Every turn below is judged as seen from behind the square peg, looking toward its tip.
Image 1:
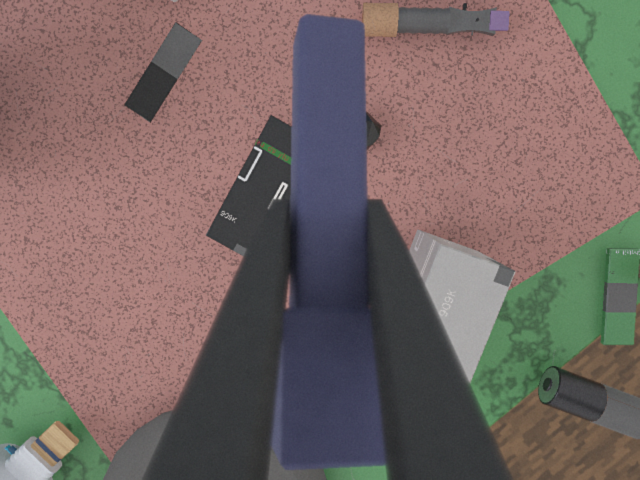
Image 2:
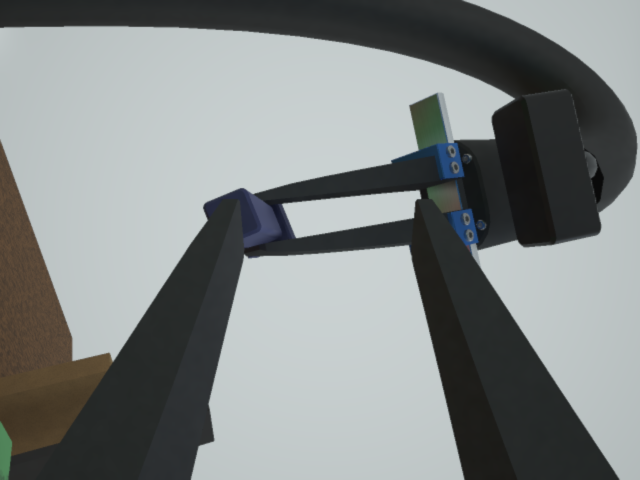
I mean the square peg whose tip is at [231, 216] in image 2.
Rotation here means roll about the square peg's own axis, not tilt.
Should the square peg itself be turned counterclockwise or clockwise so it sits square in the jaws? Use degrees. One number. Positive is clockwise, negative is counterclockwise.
-11
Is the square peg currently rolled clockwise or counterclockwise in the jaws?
Clockwise
